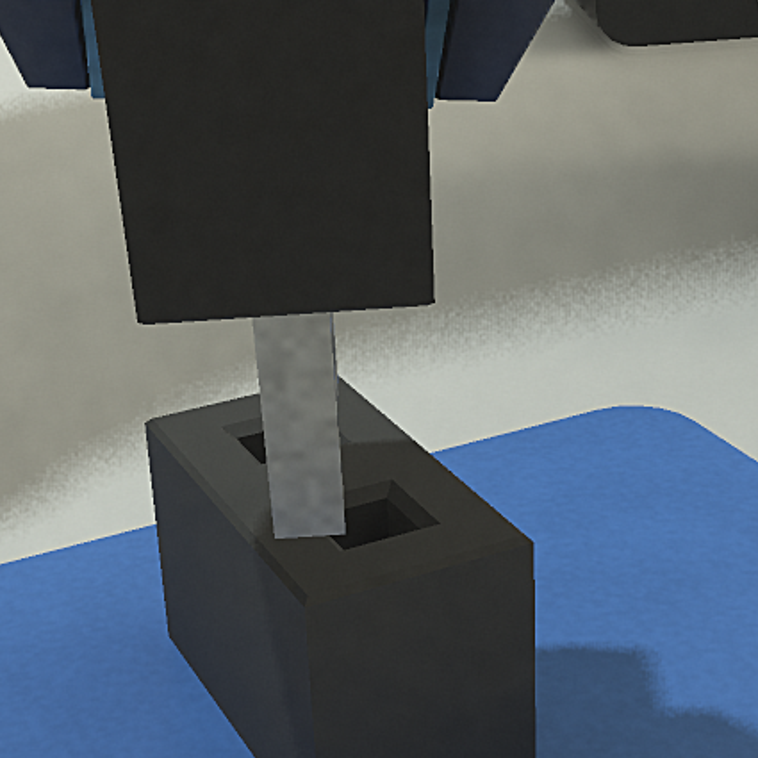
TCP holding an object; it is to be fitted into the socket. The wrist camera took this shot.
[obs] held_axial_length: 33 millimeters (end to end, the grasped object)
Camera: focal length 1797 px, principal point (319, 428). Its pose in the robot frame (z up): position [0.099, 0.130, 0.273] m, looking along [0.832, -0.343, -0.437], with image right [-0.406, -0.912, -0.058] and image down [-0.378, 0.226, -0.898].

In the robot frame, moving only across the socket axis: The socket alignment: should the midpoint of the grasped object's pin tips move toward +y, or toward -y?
-y

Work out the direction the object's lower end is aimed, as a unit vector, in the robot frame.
[0.13, -0.07, -0.99]

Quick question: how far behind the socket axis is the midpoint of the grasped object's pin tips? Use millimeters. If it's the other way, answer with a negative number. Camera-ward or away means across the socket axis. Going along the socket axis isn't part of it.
-8

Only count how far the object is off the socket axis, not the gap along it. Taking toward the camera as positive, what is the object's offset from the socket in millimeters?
8 mm

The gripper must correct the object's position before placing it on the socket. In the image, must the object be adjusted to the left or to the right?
To the right

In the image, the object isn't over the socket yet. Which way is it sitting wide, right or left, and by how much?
Left, 1 mm

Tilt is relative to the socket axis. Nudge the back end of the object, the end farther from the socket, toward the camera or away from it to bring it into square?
Away from it

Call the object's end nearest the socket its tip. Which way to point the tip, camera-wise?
Toward the camera.

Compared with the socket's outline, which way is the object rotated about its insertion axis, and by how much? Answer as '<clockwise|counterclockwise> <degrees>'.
clockwise 23

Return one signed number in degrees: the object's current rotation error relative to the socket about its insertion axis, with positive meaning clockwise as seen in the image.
23

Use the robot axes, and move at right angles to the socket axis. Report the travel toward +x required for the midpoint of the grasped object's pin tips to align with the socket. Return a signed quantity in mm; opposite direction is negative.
7

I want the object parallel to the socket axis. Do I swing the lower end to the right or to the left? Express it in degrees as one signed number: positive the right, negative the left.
-1

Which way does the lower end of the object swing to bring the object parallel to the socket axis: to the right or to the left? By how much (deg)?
left, 1°

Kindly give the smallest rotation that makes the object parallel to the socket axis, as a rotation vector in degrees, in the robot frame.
[4, 7, 0]
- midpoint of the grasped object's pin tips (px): (308, 448)
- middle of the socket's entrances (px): (323, 472)
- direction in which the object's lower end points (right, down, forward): [0.07, 0.82, 0.56]
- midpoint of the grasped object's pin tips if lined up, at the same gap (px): (318, 383)
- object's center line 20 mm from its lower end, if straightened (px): (283, 87)
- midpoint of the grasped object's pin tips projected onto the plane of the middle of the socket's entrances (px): (314, 542)
